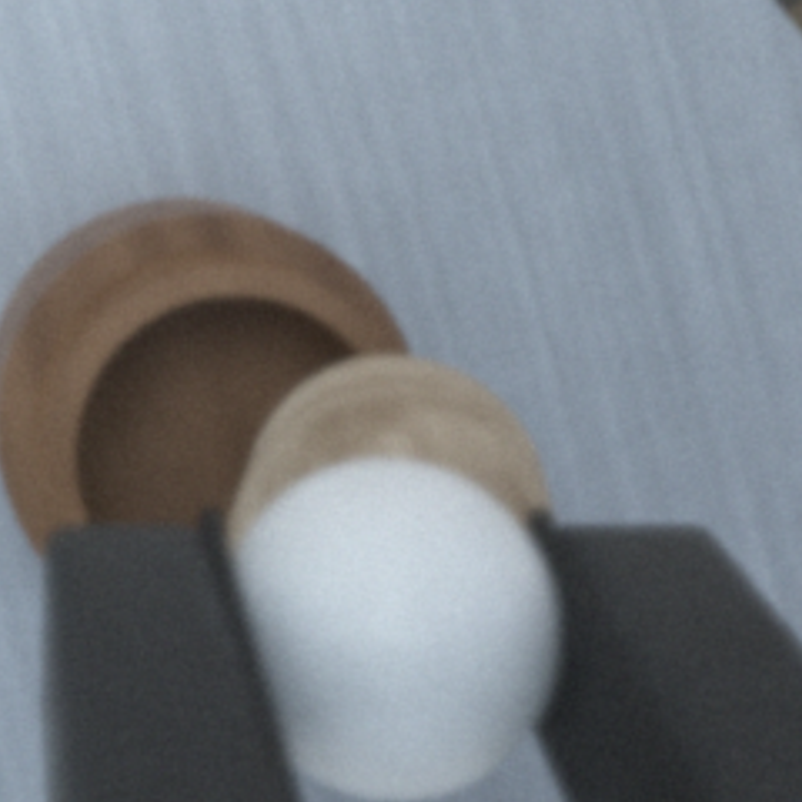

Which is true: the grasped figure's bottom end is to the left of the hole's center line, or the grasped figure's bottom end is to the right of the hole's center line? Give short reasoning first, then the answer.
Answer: Leading end at (396, 501), hole at (236, 456)
Gap along the axis ≈ 3.5 mm
Pushed straight in, it lands at (381, 489)
Its miss has a component of 145.7 px to the right
Scale that way ≈ 20.07 px/mm
Offset = 145.7 / 20.07 = 7.3 mm
=> Right
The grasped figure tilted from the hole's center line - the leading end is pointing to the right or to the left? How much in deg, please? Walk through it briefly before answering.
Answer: Leading end at (396, 501)
30 mm back along its center line: (388, 645)
If it were straight, that would be at (556, 641)
The difference has a component of 164.1 px to the left
At about 26.48 px/mm, that's 164.1 / 26.48 = 6.2 mm
Its back end leans asin(6.2 / 30) = 12° that way, so its leading end points to the right
=> Right, 12°
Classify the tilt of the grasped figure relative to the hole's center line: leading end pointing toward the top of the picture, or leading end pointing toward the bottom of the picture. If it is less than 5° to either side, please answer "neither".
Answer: neither
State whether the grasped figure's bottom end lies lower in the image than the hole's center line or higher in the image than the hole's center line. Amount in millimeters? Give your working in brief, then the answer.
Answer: Leading end at (396, 501), hole at (236, 456)
Gap along the axis ≈ 3.5 mm
Pushed straight in, it lands at (381, 489)
Its miss has a component of 32.6 px toward the bottom of the picture
Scale that way ≈ 20.16 px/mm
Offset = 32.6 / 20.16 = 1.6 mm
=> Lower, 1.6 mm
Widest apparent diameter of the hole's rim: 324 px
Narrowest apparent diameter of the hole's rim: 319 px
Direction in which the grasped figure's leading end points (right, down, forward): [0.21, 0.02, 0.98]
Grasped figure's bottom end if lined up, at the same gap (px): (246, 467)
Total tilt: 12°
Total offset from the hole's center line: 7.4 mm
